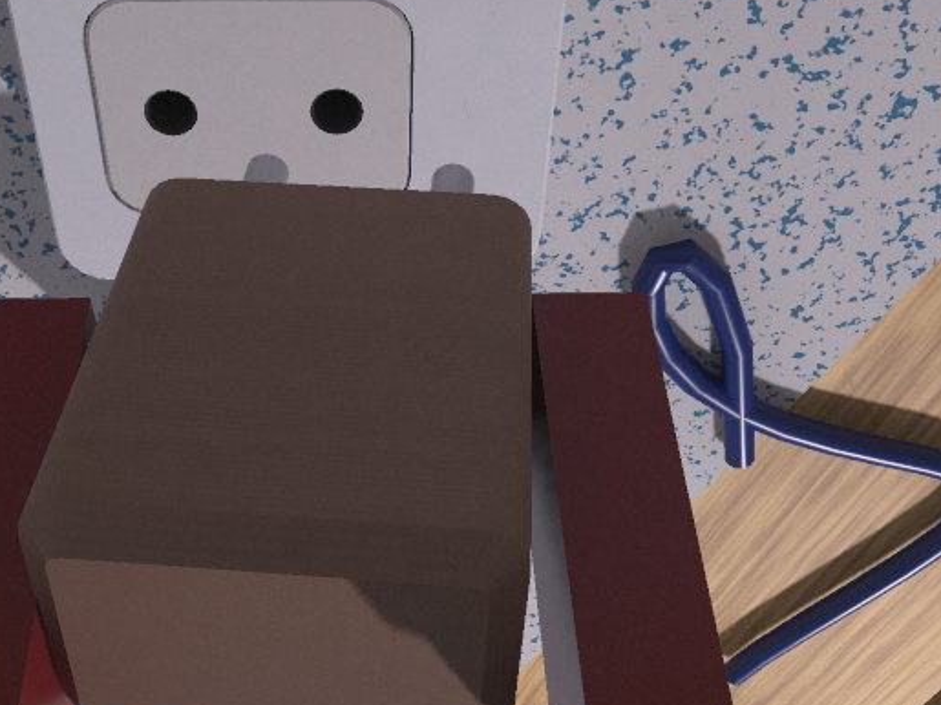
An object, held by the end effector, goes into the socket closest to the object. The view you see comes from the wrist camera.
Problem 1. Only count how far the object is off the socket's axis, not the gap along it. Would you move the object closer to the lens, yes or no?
No
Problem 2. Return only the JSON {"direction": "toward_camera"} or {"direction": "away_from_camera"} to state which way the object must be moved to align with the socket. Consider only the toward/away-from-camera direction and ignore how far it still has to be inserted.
{"direction": "away_from_camera"}
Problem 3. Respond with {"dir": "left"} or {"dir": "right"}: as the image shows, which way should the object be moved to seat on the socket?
{"dir": "left"}
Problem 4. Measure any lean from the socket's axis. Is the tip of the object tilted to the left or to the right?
The tip is tilted to the right.
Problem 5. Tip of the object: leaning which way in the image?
Right
